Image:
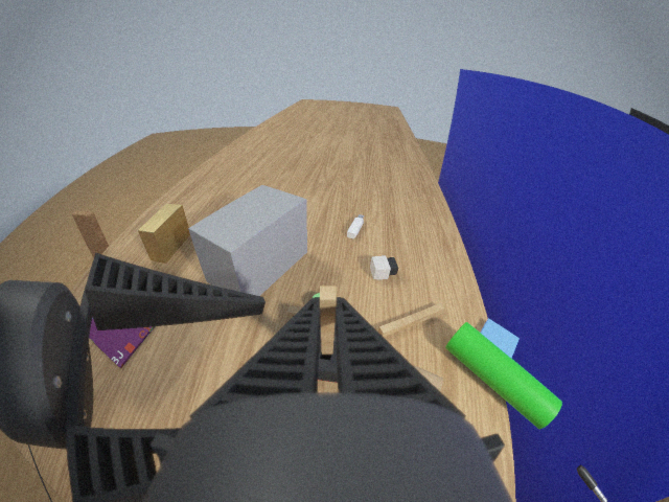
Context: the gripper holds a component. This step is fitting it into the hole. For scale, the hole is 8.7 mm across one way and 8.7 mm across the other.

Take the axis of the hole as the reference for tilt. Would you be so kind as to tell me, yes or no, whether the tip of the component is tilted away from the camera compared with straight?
No
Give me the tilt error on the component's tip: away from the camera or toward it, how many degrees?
Toward the camera, 3.2°
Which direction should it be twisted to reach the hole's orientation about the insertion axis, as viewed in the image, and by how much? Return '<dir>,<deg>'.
clockwise,9.0
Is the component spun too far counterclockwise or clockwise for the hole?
Counterclockwise
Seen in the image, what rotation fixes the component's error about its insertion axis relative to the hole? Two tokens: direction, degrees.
clockwise 9.0
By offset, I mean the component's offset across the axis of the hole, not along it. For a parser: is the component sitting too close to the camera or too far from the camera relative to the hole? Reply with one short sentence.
It is too far from the camera.
